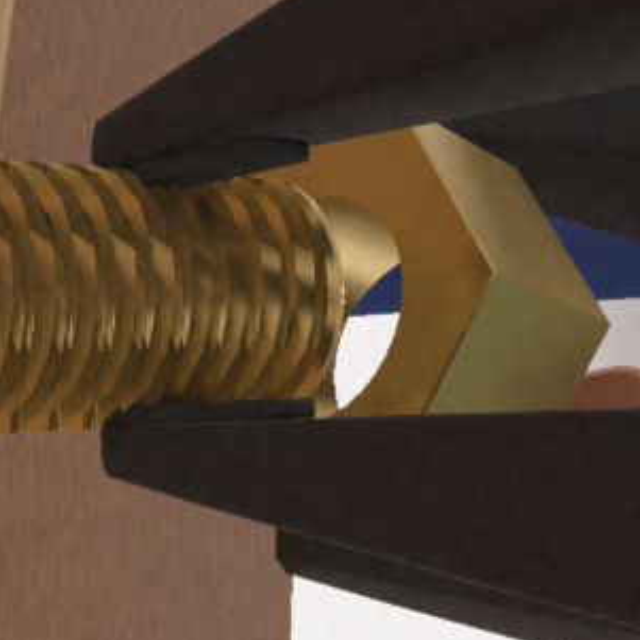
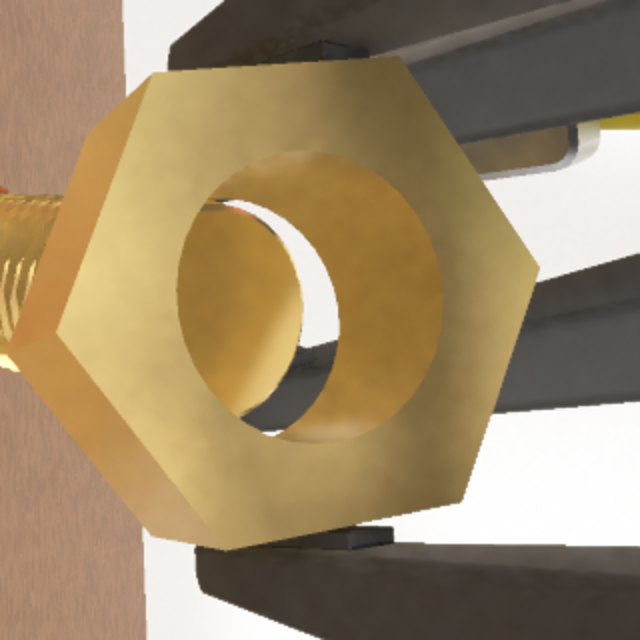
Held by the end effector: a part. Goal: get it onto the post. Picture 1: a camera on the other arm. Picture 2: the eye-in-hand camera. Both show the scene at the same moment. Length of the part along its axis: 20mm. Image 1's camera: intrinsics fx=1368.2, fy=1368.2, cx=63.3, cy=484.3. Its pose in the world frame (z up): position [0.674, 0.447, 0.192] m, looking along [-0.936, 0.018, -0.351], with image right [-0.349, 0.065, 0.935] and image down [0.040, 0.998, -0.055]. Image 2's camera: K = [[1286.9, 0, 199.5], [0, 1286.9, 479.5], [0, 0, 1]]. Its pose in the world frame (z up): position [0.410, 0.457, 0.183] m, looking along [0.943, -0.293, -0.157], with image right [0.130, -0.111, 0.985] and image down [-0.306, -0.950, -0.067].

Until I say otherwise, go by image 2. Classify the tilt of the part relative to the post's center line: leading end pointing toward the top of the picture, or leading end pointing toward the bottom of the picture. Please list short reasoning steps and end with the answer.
Leading end at (227, 322)
20 mm back along its center line: (312, 298)
If it were straight, that would be at (350, 345)
The difference has a component of 39.5 px toward the top of the picture
At about 12.03 px/mm, that's 39.5 / 12.03 = 3.3 mm
Its tail end leans asin(3.3 / 20) = 9° that way, so its leading end points toward the bottom of the picture
Answer: down
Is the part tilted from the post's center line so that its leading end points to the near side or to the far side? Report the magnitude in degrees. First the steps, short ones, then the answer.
Leading end at (227, 322)
20 mm back along its center line: (312, 298)
If it were straight, that would be at (350, 345)
The difference has a component of 40.4 px to the near side
At about 9.6 px/mm, that's 40.4 / 9.6 = 4.2 mm
Its tail end leans asin(4.2 / 20) = 12° that way, so its leading end points to the far side
Answer: far side, 12°
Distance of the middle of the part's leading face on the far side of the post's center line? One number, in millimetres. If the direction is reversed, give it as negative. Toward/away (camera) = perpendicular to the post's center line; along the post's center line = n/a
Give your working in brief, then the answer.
Image 2: leading end at (227, 322), post at (215, 317)
Image 1: leading end at (302, 311), post at (266, 300)
Let g be the gap along the axis, d the offset away from image 2's camera, and s the offset downward in image 2
s ≈ 0.4 mm
In image 2 it looks 1.2 mm out along the axis: 0.52 g + 0.85 d = 1.2
In image 1 it looks 3.7 mm out along the axis: 0.77 g + 0.57 d - 0.3 s = 3.7
Solving: g = 7.2 mm, d = -3.0 mm
Answer: -3.0
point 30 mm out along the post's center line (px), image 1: (479, 301)
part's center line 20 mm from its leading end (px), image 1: (419, 355)
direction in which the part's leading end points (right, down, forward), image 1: [-0.76, -0.16, -0.63]
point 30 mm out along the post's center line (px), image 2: (398, 350)
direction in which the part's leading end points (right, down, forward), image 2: [-0.34, -0.01, 0.94]
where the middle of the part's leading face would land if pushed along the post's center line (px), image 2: (189, 315)
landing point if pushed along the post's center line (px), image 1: (246, 311)
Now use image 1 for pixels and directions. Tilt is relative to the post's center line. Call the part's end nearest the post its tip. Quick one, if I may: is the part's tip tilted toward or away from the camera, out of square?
Toward
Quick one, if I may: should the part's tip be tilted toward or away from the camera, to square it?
Away
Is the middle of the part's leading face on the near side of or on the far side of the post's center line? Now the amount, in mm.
far side, 3.0 mm
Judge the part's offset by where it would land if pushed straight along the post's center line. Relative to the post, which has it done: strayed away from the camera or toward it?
away
